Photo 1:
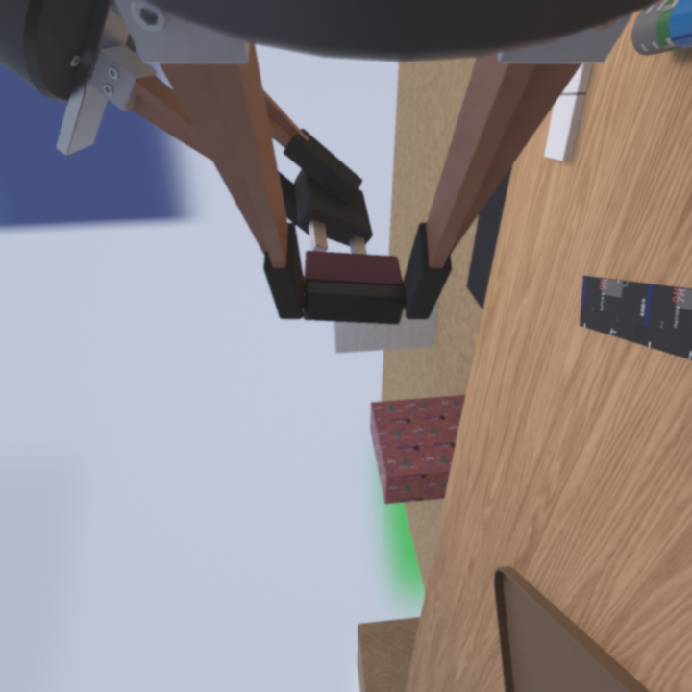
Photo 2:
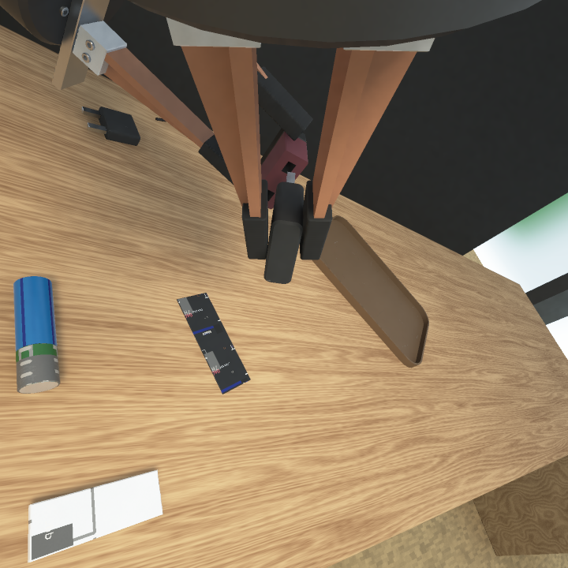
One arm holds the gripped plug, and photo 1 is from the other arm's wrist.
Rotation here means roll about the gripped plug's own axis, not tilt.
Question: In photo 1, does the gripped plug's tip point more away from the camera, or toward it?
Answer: toward
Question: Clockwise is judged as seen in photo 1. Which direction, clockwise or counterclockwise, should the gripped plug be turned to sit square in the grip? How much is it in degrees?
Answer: clockwise, 7°
